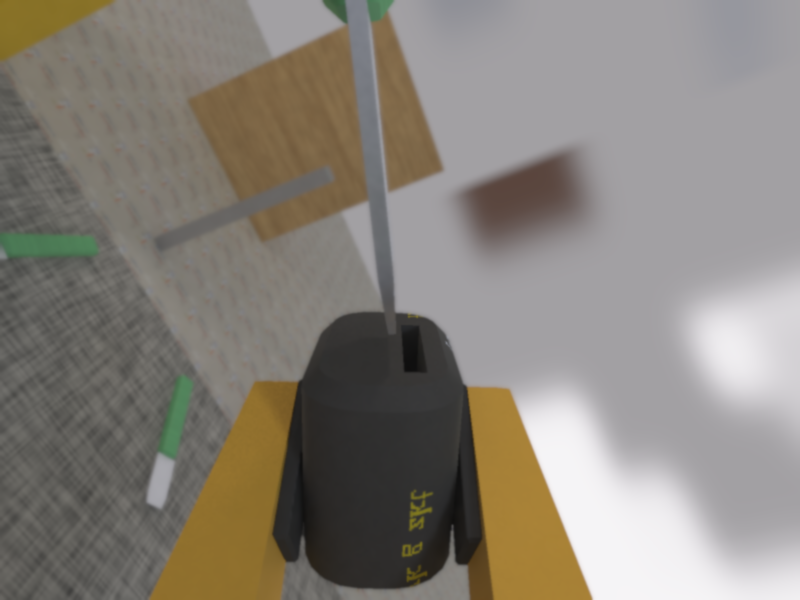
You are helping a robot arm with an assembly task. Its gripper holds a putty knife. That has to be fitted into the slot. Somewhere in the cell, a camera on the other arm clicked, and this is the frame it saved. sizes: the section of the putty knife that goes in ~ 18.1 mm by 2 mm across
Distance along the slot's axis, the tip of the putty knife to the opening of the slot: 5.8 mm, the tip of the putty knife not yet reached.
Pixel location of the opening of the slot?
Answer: (412, 345)
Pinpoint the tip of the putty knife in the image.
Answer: (392, 313)
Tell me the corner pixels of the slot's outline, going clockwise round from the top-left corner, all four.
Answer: (400, 324), (419, 325), (427, 372), (403, 372)
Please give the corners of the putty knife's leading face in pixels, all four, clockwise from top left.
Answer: (388, 296), (394, 295), (396, 334), (388, 334)
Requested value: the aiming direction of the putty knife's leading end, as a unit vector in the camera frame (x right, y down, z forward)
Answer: [0.09, 0.93, 0.36]
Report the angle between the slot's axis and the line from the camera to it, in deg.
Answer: 69
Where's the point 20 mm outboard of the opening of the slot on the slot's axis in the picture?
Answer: (419, 212)
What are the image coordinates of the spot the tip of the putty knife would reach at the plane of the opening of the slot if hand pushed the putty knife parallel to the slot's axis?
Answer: (390, 351)
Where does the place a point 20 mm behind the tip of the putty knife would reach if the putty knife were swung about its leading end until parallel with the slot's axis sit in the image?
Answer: (397, 167)
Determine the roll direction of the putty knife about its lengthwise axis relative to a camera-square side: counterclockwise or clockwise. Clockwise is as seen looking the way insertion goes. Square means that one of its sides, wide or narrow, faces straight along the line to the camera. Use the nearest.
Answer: clockwise
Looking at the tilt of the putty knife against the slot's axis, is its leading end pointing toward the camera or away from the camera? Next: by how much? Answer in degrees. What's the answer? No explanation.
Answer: 5° away
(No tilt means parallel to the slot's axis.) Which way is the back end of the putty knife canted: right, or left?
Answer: It's canted left.
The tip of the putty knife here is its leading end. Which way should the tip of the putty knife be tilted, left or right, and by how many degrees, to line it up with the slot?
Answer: Left, 7 degrees
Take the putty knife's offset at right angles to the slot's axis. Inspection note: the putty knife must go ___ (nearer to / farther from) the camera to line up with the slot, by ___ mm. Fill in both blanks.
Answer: Farther from, 2.7 mm
